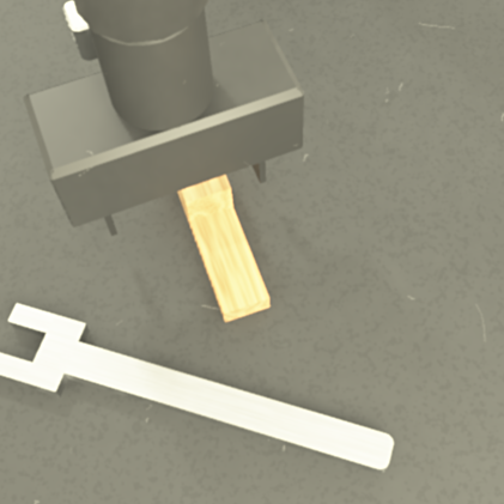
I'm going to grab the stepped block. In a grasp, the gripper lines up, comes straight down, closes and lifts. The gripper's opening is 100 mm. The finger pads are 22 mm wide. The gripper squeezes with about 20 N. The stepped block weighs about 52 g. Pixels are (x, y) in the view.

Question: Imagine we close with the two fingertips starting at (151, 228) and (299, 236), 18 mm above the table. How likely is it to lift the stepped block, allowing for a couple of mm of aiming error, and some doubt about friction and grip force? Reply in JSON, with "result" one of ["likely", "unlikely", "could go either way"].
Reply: {"result": "unlikely"}
